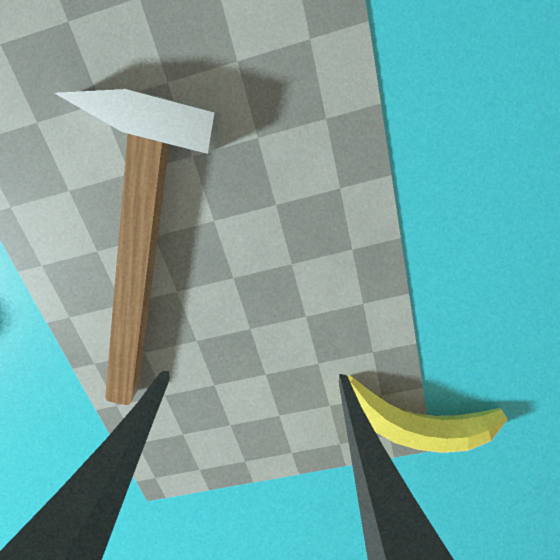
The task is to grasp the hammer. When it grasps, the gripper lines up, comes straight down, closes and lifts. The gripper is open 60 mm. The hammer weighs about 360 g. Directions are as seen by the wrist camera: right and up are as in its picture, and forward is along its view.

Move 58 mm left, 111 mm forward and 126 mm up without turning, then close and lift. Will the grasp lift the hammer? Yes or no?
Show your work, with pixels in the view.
Open fingertips: (128, 136) and (221, 137)
Their height above the table: 6 mm
Way in: clear.
The fingers overlap it by 18 mm from their tips.
Width at the pads: 53 mm
Once gripped, the pads press on it about 15° from head-on.
Weight: about 360 g
Center of mass: (152, 143), 11 mm horizontally from the middle of where it's gripped
The pads can hold that.
Answer: Yes
